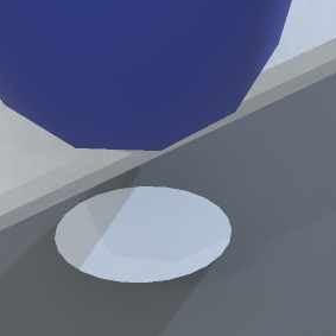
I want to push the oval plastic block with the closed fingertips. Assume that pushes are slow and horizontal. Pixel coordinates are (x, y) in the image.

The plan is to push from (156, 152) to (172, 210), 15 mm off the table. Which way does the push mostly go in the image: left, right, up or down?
down

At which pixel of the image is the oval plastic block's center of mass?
(144, 235)

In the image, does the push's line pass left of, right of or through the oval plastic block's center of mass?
Right of it

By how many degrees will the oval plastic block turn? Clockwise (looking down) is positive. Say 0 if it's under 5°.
20
